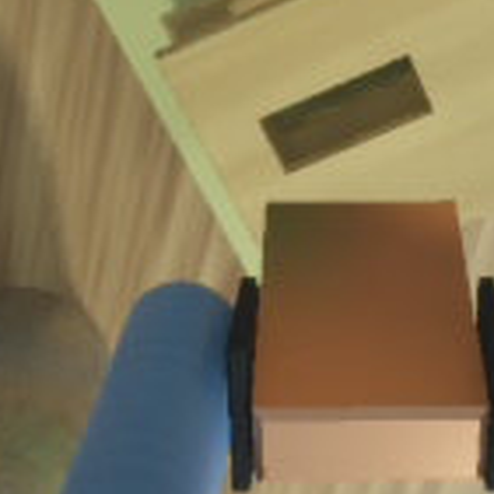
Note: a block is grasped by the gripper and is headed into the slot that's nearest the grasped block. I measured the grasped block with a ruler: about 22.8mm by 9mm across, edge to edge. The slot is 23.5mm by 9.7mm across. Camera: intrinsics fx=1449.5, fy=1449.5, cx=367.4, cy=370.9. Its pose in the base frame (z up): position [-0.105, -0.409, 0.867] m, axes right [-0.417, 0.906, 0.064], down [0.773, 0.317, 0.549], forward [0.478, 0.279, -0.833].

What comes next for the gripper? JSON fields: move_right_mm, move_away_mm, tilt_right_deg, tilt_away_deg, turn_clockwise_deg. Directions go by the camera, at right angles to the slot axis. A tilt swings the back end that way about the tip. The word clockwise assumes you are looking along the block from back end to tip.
{"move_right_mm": 0.0, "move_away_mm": 0.0, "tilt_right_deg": 2, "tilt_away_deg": -1, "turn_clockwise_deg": -24}

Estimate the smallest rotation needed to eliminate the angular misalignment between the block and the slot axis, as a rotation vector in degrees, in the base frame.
[-2, -2, 0]

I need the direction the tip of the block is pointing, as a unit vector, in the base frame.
[-0.03, 0.03, -1.00]

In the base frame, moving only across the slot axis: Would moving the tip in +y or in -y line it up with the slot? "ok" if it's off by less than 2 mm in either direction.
ok

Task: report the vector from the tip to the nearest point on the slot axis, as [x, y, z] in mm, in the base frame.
[0.0, 0.0, 0.0]
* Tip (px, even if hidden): [360, 230]
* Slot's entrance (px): [346, 115]
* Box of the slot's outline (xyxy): [256, 53, 434, 175]
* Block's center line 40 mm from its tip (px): [369, 423]
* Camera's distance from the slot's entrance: 21.0 cm
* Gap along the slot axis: 35 mm
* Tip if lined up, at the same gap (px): [360, 230]
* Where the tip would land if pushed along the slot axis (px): [345, 115]
